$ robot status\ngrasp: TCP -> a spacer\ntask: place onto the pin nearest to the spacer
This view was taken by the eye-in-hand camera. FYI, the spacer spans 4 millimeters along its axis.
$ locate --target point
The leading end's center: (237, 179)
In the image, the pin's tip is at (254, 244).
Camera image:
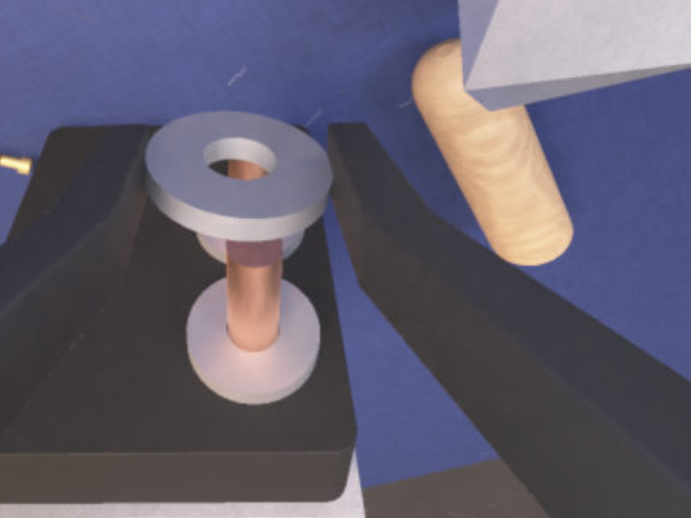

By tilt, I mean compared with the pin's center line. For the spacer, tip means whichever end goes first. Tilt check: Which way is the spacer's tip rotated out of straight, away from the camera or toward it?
The tip is rotated 8° toward the camera.

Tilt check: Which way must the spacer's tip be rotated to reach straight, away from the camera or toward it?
The tip must be rotated 8° away from the camera.

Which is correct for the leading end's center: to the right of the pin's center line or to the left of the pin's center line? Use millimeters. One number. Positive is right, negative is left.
-3

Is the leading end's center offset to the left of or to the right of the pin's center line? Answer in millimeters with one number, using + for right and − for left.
-3

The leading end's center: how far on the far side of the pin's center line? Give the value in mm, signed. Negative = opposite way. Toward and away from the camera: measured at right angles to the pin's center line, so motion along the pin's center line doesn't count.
-9

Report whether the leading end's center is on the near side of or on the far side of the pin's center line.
near side

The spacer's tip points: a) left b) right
a
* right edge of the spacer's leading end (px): (327, 188)
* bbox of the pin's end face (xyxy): [226, 222, 282, 267]
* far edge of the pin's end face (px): (254, 222)
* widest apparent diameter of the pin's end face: 57 px
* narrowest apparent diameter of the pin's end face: 45 px
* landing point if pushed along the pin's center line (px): (238, 281)
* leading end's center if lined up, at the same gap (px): (255, 144)
